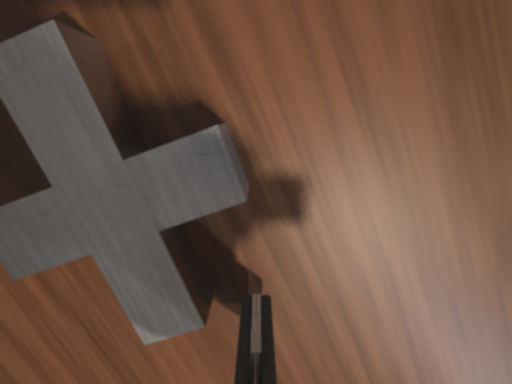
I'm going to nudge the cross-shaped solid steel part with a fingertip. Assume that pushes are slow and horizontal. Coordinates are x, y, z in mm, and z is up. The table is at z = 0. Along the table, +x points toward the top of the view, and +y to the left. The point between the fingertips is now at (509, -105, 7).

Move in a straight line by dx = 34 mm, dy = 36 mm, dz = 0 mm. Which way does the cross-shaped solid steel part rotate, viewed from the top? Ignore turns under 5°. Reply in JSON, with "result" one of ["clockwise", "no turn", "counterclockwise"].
{"result": "clockwise"}
